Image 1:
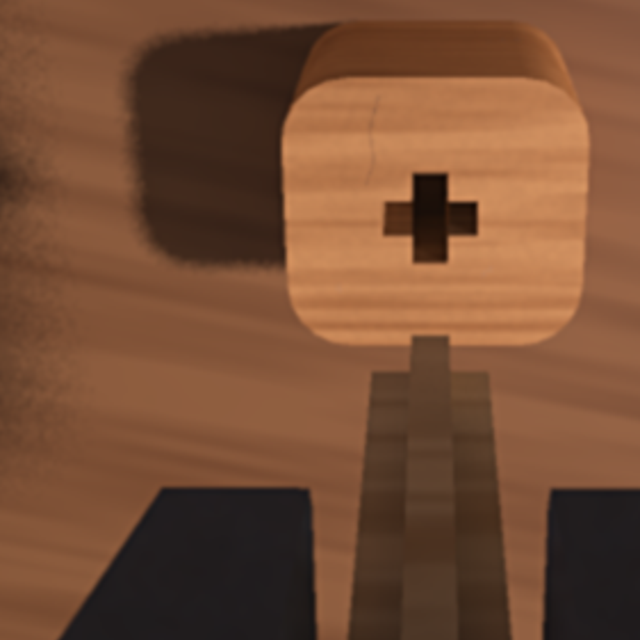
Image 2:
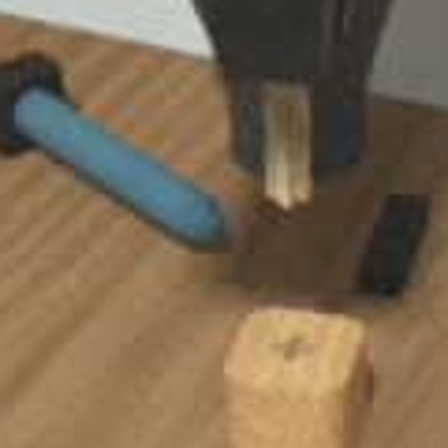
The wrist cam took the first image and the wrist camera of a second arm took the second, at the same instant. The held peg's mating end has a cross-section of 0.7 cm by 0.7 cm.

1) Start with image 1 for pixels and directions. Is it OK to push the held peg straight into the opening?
Yes. It's lined up and straight, so slide it straight in.
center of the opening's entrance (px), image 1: [430, 218]
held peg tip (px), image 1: [430, 388]
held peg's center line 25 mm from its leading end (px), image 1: [429, 634]
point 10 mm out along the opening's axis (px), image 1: [429, 263]
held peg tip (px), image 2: [289, 195]
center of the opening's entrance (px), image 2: [295, 347]
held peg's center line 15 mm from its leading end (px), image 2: [286, 115]
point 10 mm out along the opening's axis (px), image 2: [293, 301]
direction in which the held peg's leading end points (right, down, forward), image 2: [0.00, 0.75, 0.67]
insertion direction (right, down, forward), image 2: [0.00, 0.75, 0.67]
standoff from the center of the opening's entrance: 31.4 mm
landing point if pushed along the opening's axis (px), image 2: [295, 348]
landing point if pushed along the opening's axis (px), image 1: [430, 218]
